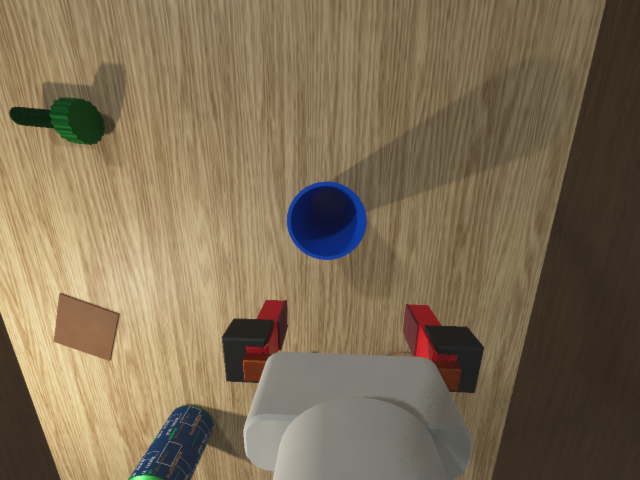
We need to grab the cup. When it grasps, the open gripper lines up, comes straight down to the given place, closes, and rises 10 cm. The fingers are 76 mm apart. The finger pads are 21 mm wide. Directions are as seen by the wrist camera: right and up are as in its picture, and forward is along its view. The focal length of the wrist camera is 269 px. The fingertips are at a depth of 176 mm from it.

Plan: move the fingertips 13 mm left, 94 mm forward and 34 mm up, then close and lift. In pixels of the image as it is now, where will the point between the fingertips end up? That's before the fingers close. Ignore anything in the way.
(323, 255)

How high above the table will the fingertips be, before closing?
84 mm

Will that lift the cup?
No

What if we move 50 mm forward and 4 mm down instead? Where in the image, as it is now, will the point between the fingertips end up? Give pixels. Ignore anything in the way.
(339, 304)

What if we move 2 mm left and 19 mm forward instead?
(340, 308)
